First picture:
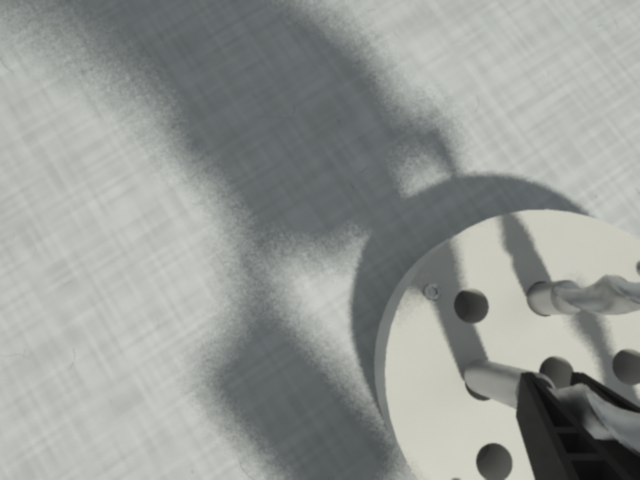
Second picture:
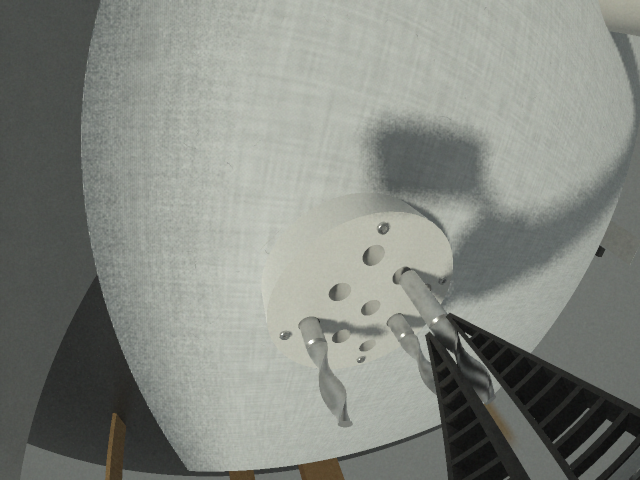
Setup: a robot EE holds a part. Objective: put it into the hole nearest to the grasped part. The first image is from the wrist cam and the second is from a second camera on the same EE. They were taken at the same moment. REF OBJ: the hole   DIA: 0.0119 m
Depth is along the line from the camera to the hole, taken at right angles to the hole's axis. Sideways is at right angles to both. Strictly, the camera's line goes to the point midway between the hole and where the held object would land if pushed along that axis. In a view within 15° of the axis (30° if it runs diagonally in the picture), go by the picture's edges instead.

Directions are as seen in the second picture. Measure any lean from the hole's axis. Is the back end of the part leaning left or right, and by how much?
Left, 3°
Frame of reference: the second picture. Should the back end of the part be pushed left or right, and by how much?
Right, 3°
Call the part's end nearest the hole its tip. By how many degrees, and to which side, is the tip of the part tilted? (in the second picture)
3° to the right
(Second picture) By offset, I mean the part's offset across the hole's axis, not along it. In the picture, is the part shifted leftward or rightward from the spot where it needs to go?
It's shifted rightward.
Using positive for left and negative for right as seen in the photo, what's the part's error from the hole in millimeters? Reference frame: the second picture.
-2 mm
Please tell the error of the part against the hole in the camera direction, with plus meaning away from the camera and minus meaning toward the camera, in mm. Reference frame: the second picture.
+2 mm
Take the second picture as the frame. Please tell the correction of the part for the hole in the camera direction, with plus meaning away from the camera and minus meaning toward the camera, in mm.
-2 mm
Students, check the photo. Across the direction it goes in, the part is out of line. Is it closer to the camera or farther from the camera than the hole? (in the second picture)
Farther
